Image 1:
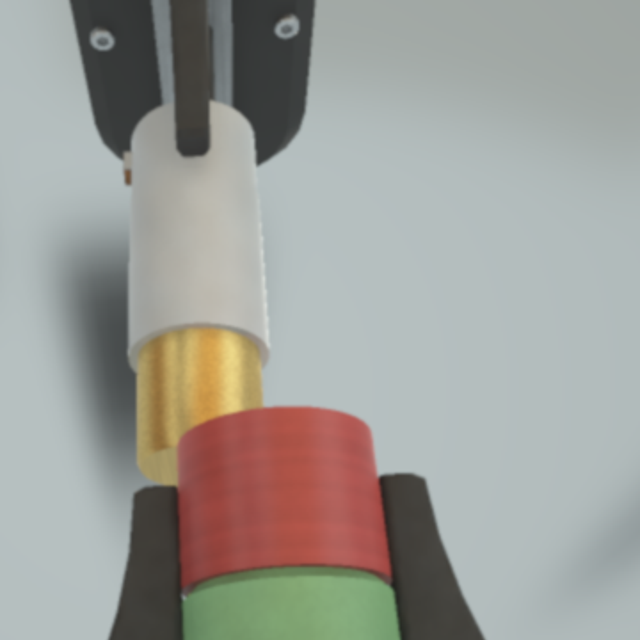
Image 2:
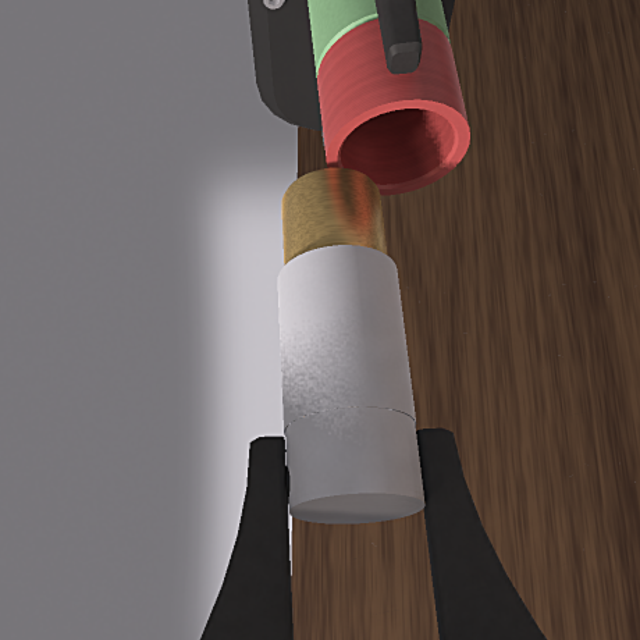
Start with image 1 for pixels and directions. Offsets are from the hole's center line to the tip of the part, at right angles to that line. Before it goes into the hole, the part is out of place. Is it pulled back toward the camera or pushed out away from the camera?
Pushed out
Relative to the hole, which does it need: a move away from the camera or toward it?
toward
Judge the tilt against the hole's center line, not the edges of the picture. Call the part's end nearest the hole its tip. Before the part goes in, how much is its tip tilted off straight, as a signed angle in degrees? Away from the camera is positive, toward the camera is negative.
-2°
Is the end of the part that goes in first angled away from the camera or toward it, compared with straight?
toward
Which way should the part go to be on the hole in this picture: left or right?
right
